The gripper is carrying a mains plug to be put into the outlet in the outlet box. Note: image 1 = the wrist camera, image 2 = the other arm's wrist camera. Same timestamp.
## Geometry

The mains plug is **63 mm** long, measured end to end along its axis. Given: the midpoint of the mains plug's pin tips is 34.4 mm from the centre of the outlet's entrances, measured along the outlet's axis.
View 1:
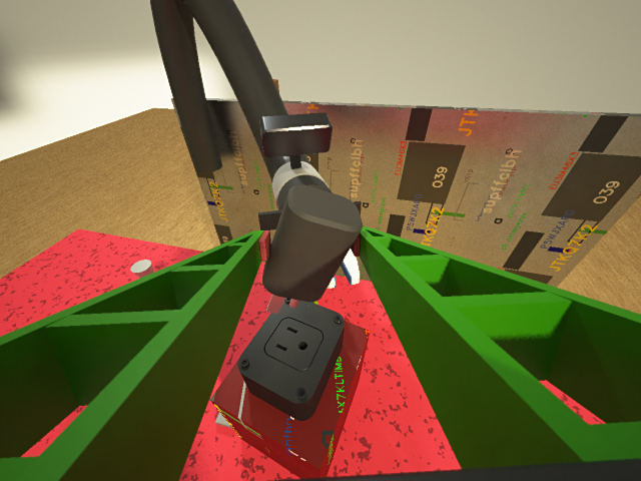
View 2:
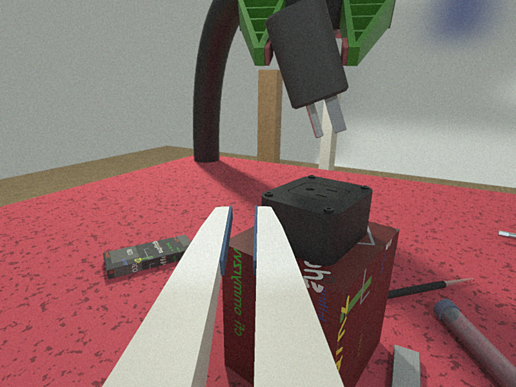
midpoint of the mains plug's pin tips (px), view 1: [282, 303]
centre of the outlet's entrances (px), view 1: [294, 341]
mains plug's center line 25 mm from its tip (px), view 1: [297, 271]
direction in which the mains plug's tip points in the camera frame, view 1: [-0.34, 0.72, 0.60]
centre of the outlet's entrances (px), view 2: [318, 191]
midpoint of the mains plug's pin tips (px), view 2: [330, 133]
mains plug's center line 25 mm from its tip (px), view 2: [316, 87]
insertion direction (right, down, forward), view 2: [-0.01, 0.95, 0.32]
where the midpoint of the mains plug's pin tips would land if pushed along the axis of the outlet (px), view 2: [325, 193]
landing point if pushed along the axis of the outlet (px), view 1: [288, 337]
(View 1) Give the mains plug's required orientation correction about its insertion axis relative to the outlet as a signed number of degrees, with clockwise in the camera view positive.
28°
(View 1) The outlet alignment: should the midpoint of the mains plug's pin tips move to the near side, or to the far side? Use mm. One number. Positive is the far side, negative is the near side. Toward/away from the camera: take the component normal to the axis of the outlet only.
-4
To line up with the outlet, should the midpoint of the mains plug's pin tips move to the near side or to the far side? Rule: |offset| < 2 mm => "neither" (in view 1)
near side
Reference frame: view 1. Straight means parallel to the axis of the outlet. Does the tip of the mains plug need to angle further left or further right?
Further right
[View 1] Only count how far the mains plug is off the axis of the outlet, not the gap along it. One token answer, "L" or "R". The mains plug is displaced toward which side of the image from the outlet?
L
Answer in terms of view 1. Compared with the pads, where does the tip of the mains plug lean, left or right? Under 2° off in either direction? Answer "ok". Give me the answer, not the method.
left
